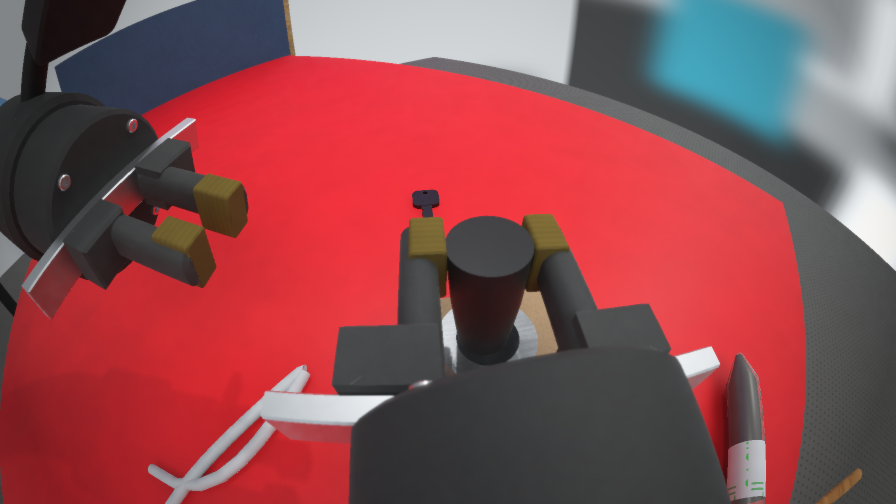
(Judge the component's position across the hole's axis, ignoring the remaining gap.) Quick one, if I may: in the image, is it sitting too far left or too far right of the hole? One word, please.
left
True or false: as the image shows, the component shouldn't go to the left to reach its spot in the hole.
True
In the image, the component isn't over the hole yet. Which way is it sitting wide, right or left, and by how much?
Left, 1.9 mm
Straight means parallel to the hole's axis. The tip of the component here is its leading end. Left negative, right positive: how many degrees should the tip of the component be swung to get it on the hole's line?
-2°
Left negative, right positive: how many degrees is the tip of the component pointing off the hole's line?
2°
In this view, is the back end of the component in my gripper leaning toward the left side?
Yes
